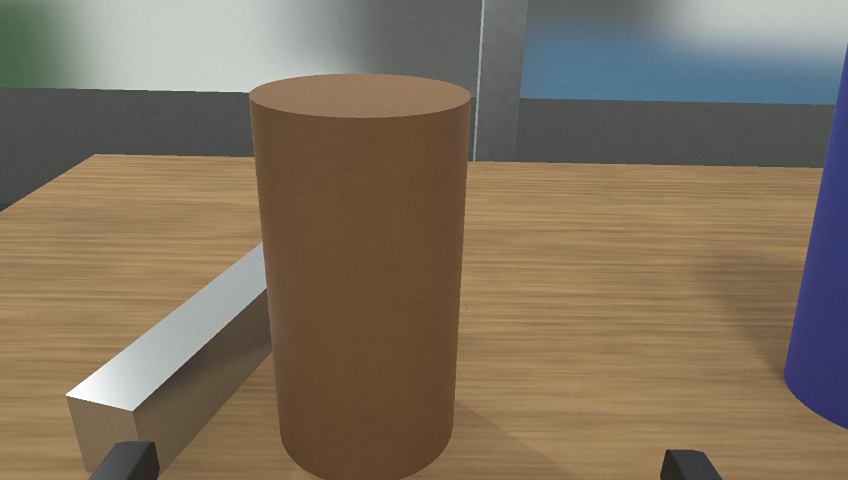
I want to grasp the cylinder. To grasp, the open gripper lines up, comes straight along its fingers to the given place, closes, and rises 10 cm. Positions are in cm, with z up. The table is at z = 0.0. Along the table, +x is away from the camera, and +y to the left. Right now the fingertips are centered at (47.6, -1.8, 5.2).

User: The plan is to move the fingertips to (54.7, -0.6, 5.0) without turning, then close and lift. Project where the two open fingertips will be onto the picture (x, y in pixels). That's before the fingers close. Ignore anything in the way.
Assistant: (215, 277) and (536, 283)

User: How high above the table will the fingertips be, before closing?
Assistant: 5.0 cm

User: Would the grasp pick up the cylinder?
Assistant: Yes.
